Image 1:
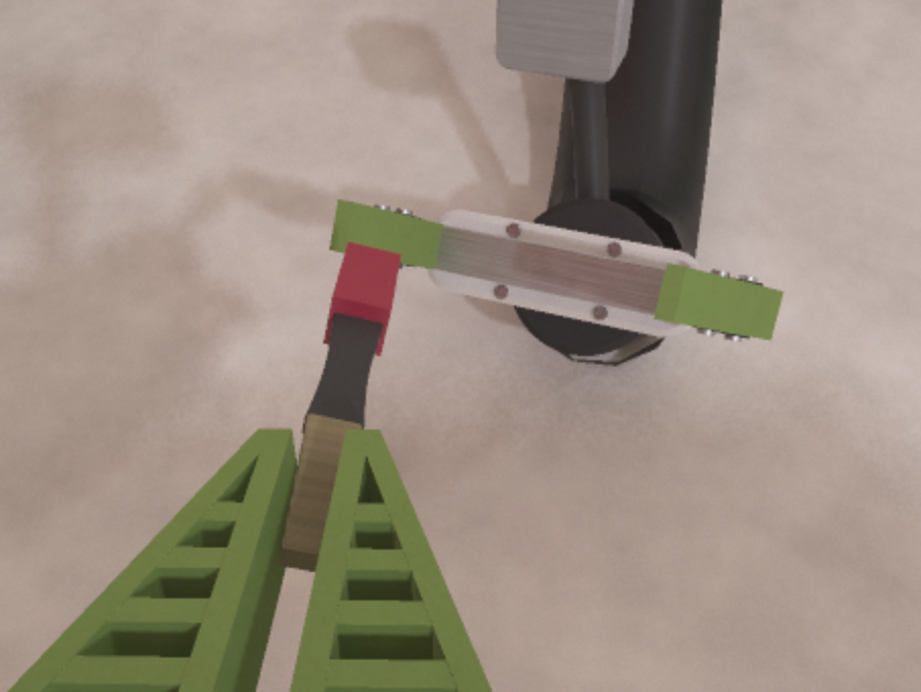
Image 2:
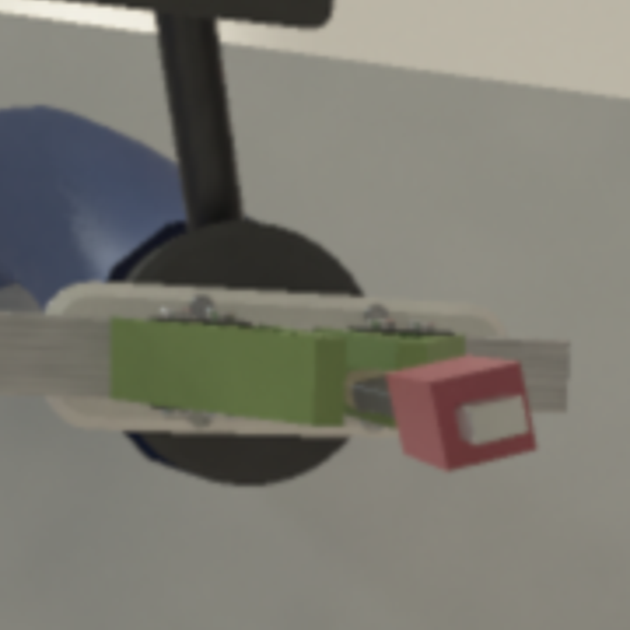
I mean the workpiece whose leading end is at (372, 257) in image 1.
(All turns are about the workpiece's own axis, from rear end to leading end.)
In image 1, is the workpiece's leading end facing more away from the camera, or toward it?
away
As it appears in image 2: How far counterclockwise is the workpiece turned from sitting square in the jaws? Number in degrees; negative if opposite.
15
